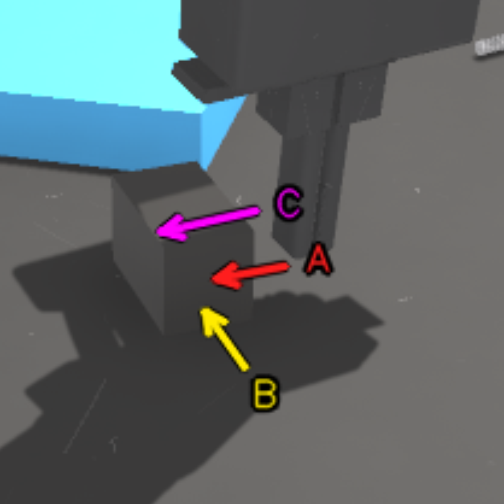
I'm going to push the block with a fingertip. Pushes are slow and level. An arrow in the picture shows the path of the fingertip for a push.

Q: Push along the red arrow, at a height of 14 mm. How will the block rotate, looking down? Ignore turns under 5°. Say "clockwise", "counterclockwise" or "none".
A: clockwise
